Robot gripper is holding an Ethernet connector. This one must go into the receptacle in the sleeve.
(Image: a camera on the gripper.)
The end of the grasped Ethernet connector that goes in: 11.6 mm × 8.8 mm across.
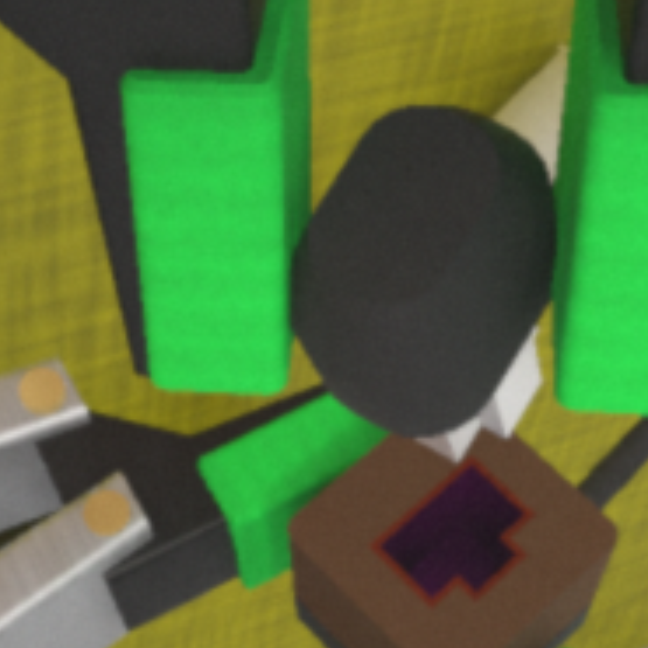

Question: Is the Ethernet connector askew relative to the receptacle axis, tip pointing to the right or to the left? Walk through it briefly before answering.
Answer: Tip at x=459, y=376
30 mm back along its center line: x=409, y=221
If it were straight, that would be at x=490, y=142
The difference has a component of 69.1 px to the left
At about 17.33 px/mm, that's 69.1 / 17.33 = 4.0 mm
Its rear end leans asin(4.0 / 30) = 8° that way, so its tip points to the right
So: Right
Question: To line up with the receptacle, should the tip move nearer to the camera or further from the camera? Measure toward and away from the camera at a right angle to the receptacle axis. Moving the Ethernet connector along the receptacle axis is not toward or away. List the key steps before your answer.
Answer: Tip at x=459, y=376, receptacle at x=452, y=530
Gap along the axis ≈ 28.5 mm
Pushed straight in, it lands at x=440, y=520
Its miss has a component of 8.6 px further from the camera
Scale that way ≈ 10.26 px/mm
Offset = 8.6 / 10.26 = 0.8 mm
So: Nearer
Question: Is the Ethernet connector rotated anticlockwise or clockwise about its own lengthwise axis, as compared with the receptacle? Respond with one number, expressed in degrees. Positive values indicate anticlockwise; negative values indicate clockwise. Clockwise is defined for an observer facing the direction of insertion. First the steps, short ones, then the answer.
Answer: Across its tip, its midline runs from x=419, y=442 to x=499, y=312
Matched to the receptacle, that would run from x=404, y=431 to x=514, y=322
So it's rolled about 14° anticlockwise
So: 14
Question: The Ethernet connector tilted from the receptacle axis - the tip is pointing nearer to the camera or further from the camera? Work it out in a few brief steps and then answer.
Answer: Tip at x=459, y=376
30 mm back along its center line: x=409, y=221
If it were straight, that would be at x=490, y=142
The difference has a component of 80.6 px nearer to the camera
At about 14.55 px/mm, that's 80.6 / 14.55 = 5.5 mm
Its rear end leans asin(5.5 / 30) = 11° that way, so its tip points further from the camera
So: Further
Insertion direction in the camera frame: [0.05, 0.42, 0.91]
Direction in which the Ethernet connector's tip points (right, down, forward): [0.21, 0.26, 0.94]
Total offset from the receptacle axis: 1.4 mm
